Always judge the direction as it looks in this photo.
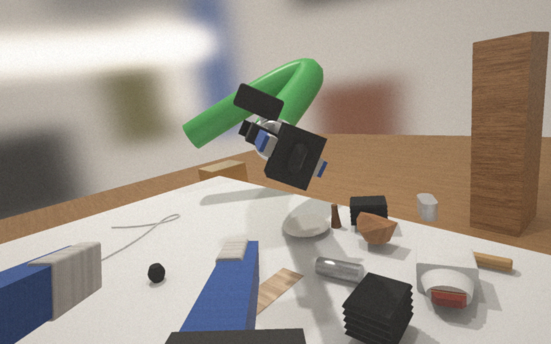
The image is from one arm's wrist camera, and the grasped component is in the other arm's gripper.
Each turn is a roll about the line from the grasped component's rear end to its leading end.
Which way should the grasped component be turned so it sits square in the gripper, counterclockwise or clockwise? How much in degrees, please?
clockwise, 4°
